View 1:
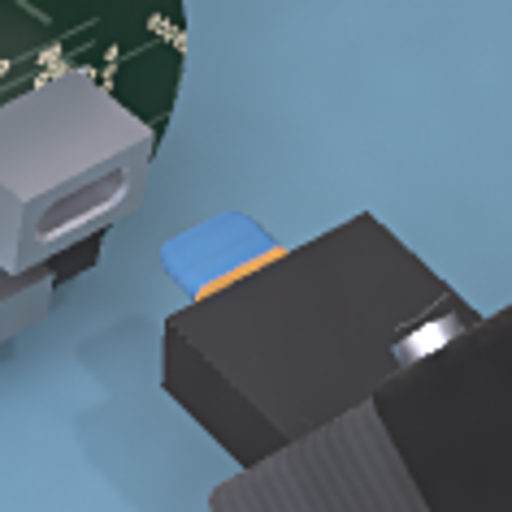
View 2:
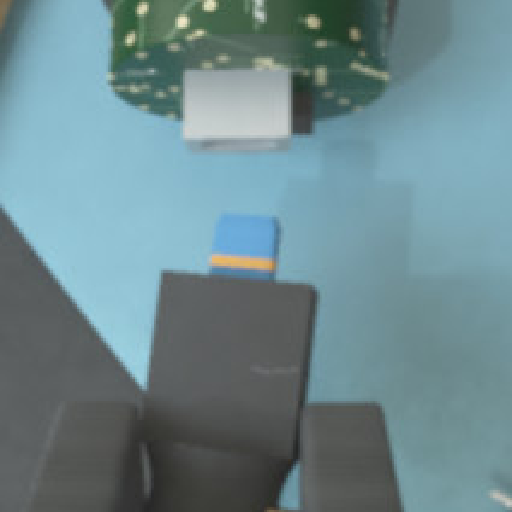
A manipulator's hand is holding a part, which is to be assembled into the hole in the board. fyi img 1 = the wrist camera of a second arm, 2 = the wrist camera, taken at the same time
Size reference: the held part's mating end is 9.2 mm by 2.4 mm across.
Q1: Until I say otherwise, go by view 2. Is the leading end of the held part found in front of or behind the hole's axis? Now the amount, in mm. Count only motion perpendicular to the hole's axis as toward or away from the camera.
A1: 4.1 mm in front
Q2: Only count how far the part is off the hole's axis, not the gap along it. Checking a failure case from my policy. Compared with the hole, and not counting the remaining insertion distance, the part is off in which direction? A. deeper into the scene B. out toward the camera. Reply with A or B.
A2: B
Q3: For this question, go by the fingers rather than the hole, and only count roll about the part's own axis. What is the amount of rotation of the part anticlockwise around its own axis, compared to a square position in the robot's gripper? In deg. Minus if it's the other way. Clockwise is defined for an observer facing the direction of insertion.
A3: 10
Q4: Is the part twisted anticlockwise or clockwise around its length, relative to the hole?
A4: anticlockwise
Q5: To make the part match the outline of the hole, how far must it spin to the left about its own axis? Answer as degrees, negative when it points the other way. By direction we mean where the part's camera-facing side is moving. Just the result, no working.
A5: -7
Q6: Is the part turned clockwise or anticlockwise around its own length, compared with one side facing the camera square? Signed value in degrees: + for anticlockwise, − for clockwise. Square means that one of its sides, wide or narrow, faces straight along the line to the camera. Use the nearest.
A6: 12
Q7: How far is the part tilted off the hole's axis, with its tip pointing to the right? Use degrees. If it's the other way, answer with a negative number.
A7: 7
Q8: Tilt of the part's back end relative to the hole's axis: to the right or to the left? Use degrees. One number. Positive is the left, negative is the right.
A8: 7
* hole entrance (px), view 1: (84, 204)
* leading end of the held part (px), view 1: (197, 234)
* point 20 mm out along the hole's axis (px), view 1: (244, 337)
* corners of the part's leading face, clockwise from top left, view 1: (160, 245), (234, 206), (232, 224), (160, 262)
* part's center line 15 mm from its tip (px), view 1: (306, 340)
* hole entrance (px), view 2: (238, 145)
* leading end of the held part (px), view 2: (249, 216)
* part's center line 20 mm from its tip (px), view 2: (231, 360)
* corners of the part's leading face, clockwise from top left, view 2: (221, 212), (275, 216), (277, 220), (224, 216)
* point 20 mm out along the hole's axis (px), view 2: (237, 282)
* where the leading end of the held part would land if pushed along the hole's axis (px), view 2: (249, 137)
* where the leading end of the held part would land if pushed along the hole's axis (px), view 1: (106, 160)
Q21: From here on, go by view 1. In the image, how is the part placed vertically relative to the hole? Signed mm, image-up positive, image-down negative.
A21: +4.1 mm
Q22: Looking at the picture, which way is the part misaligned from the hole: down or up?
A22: Up
